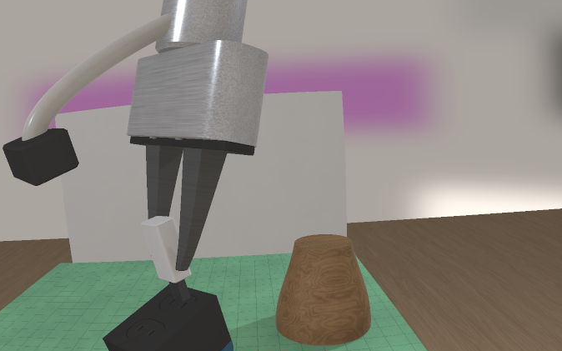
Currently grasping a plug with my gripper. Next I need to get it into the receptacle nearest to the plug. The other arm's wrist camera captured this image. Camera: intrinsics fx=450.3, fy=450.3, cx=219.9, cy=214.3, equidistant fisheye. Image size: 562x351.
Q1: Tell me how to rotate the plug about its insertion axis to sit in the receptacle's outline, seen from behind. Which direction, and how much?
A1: Counterclockwise, 10.3 degrees
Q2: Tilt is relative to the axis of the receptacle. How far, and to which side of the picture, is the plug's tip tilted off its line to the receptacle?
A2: 2.0° to the left
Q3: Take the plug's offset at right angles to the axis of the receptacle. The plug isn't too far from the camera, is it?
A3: No, it isn't.
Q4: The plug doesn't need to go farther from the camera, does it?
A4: Yes, it does.
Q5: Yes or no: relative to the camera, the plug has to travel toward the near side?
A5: No
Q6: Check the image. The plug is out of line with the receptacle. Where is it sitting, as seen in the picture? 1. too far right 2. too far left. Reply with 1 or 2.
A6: 1
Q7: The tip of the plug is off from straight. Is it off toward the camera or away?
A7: toward
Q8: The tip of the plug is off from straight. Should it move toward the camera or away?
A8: away
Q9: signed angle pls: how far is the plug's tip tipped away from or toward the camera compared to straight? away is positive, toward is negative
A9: -9.8°
